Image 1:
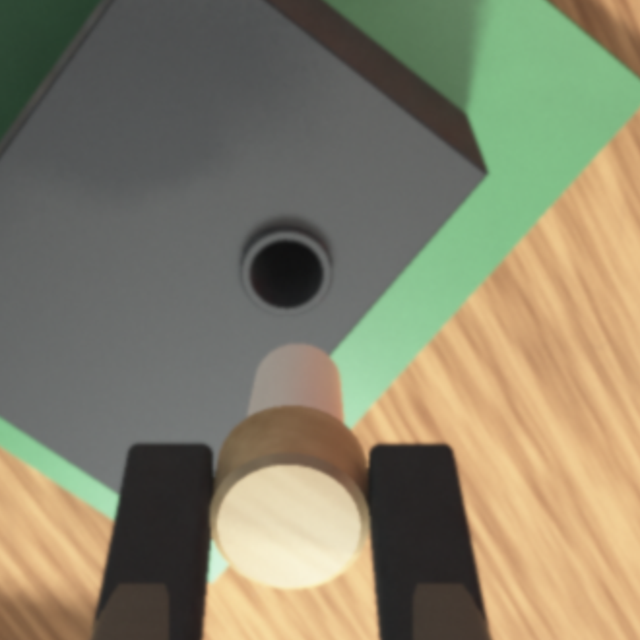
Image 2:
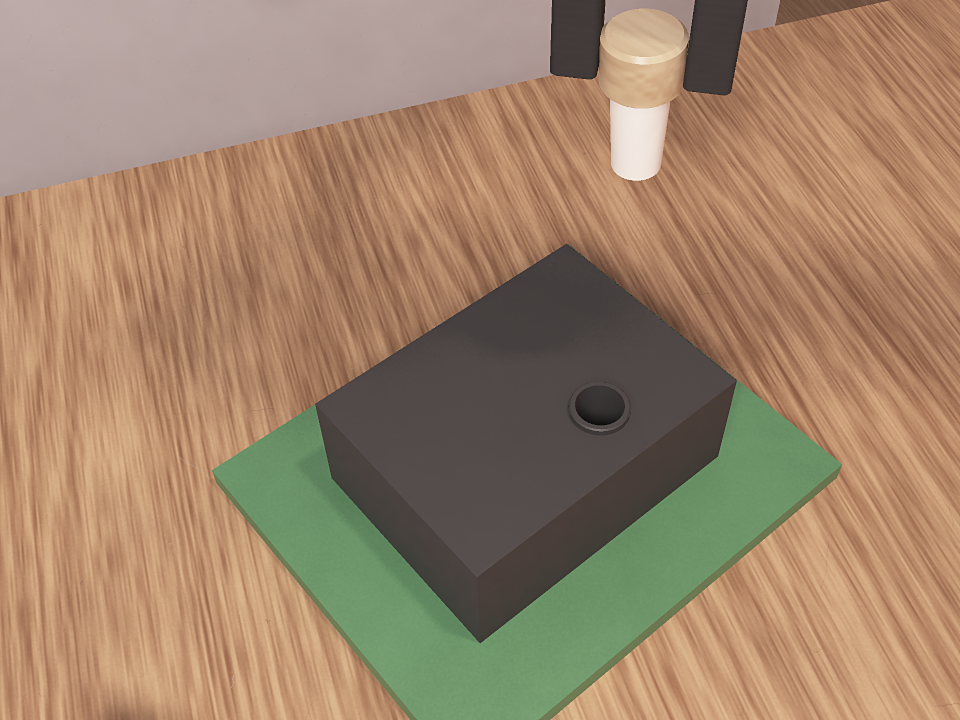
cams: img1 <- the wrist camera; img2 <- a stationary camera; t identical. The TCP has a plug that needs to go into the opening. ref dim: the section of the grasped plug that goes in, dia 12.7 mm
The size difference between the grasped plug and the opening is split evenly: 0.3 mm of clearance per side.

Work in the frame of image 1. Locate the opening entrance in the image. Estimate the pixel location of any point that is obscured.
[286, 274]

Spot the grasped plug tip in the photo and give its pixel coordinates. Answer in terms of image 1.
[298, 382]

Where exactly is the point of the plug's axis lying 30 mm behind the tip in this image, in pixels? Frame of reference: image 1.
[290, 501]

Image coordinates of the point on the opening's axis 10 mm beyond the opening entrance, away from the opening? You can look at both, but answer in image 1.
[286, 295]

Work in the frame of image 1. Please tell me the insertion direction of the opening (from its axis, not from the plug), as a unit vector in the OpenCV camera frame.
[0.00, -0.44, 0.90]

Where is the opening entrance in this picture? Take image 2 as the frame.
[599, 405]

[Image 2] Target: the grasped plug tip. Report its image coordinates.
[636, 163]

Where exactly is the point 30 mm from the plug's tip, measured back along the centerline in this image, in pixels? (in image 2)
[643, 54]

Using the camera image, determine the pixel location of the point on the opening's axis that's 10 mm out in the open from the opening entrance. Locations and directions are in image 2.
[602, 382]

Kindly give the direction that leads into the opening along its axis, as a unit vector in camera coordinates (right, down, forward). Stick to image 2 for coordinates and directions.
[0.02, 0.62, 0.78]

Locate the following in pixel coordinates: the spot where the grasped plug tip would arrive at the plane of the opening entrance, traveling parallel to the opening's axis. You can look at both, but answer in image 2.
[613, 365]

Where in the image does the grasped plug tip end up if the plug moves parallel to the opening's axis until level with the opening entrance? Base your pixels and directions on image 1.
[296, 198]

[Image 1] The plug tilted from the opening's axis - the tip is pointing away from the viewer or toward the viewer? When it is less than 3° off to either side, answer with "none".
none

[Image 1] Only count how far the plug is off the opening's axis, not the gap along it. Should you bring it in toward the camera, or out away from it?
Out away from it

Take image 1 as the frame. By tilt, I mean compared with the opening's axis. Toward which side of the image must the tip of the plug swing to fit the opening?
Left

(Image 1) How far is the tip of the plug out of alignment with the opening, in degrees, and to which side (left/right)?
2 degrees, right

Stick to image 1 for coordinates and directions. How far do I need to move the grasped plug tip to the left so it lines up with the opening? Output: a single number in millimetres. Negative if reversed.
2

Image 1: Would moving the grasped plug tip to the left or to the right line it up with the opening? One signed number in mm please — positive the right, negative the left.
-2
